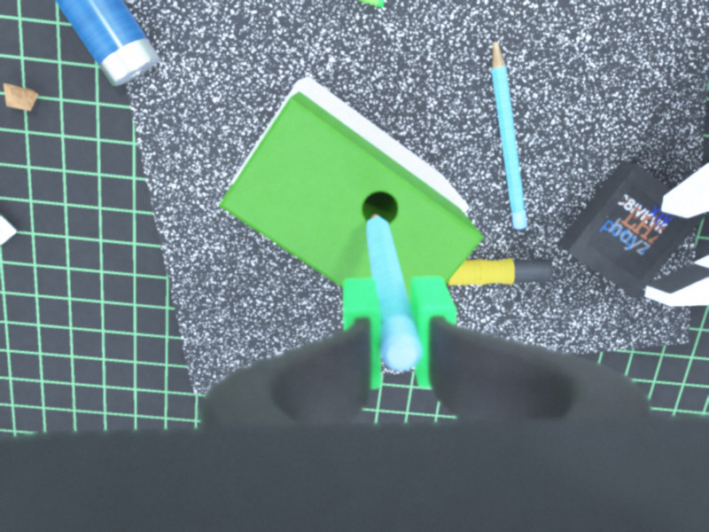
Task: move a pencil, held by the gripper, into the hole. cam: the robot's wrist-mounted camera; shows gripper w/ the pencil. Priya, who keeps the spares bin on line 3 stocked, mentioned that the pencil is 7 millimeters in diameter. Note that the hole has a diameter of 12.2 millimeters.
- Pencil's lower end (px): (374, 214)
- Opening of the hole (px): (380, 209)
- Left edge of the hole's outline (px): (362, 209)
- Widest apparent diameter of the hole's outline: 36 px
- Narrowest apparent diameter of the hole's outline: 35 px
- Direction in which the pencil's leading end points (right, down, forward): [-0.02, -0.32, 0.95]
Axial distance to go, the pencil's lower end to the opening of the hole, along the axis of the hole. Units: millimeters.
Can't tell exactly from nearly end-on: about 0 to 17 mm. A look from the side would help.
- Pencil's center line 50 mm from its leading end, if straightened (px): (384, 262)
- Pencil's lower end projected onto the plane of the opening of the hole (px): (373, 209)
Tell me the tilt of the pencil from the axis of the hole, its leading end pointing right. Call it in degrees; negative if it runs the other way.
0
